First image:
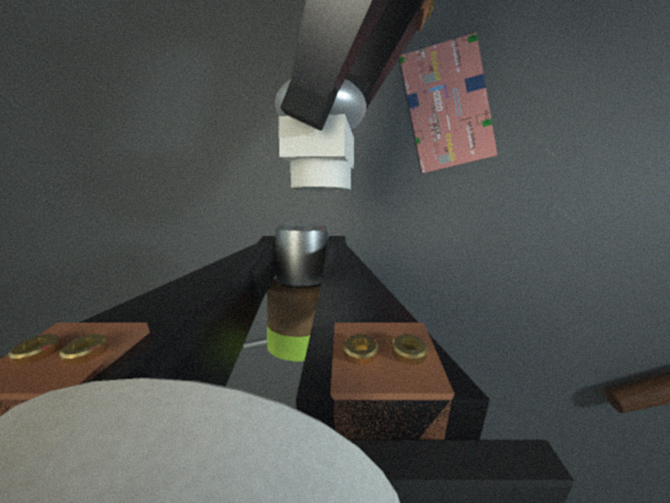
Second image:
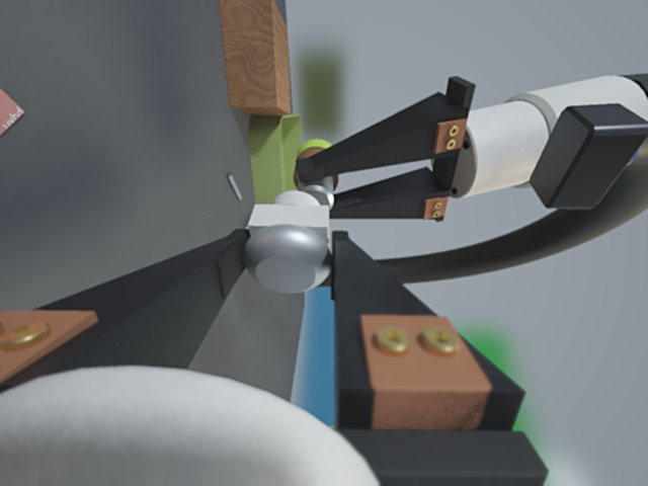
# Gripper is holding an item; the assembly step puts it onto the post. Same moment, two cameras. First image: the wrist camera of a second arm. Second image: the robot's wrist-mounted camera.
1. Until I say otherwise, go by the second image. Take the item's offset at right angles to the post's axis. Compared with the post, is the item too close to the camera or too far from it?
Too close
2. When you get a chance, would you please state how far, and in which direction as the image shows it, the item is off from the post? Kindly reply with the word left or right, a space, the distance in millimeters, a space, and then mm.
left 10 mm
